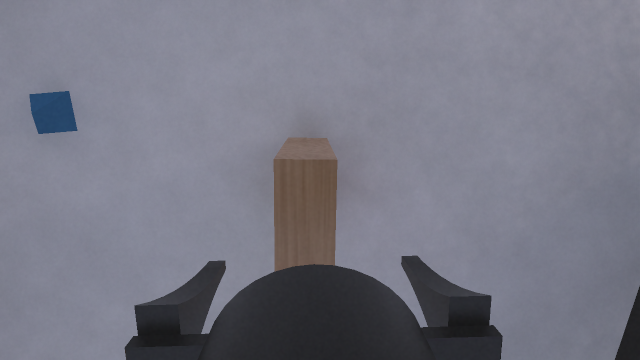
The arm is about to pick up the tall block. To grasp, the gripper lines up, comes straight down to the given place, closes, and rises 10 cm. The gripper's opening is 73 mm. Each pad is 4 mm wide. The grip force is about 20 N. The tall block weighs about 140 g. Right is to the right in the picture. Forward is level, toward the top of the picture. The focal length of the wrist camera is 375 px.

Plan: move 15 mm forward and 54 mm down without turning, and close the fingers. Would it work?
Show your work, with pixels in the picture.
Open fingertips: (245, 197) and (378, 194)
Their height above the table: 98 mm
Way in: clear.
The fingers overlap it by 21 mm from their tips.
Width at the pads: 31 mm
Once gripped, the pads press on it head-on.
Weight: about 140 g
Center of mass: (306, 193), 8 mm horizontally from the middle of where it's gripped
The pads can hold that.
Answer: Yes.

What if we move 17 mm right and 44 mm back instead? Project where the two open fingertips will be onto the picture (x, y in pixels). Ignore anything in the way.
(269, 358) and (435, 353)

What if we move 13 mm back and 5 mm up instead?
(224, 300) and (402, 295)
